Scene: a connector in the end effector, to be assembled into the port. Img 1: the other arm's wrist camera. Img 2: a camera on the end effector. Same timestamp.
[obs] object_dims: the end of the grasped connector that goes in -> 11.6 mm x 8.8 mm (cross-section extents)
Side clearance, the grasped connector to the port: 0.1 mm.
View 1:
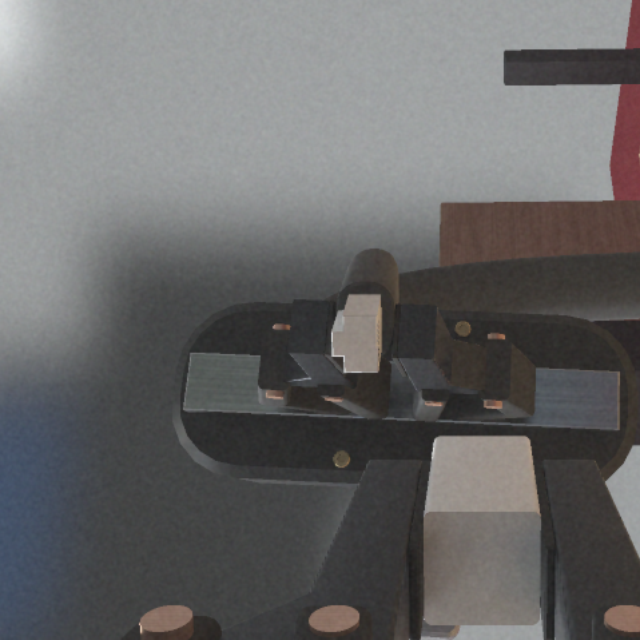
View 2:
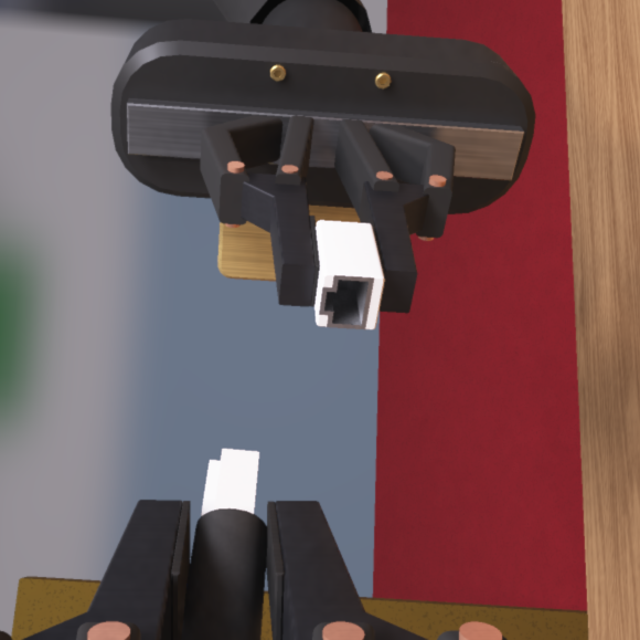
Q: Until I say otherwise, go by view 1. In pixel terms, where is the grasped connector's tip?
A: (360, 344)

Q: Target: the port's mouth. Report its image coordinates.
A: (482, 482)

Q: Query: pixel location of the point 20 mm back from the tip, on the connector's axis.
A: (366, 314)

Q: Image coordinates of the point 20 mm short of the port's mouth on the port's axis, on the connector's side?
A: (482, 435)

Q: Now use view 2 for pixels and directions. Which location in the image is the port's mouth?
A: (350, 302)

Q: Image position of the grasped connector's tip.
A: (239, 471)

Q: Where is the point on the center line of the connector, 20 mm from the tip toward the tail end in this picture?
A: (228, 563)

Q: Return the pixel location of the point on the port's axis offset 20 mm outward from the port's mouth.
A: (358, 355)

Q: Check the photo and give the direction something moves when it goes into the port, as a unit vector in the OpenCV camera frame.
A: [0.01, -0.56, 0.83]

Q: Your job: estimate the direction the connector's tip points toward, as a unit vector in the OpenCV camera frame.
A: [0.06, -0.60, 0.79]

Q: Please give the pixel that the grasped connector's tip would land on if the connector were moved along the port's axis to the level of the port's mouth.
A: (245, 327)

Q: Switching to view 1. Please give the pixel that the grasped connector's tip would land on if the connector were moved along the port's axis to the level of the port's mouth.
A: (320, 426)

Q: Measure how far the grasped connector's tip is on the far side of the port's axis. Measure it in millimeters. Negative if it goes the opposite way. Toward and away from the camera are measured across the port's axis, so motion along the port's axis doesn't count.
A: -3.2

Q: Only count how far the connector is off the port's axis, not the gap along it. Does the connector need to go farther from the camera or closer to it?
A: Farther from the camera, by 3.2 mm.

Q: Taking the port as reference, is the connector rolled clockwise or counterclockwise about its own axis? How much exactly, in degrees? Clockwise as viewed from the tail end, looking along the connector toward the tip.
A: 0°

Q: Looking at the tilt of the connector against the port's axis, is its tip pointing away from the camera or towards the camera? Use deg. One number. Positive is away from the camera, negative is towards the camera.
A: 3

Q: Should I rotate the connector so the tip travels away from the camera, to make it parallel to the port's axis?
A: no

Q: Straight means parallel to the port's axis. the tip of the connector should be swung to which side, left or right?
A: left

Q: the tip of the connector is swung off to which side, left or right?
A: right

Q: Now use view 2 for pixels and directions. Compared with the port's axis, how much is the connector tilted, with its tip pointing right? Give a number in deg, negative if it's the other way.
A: 4

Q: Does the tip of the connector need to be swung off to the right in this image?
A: No.
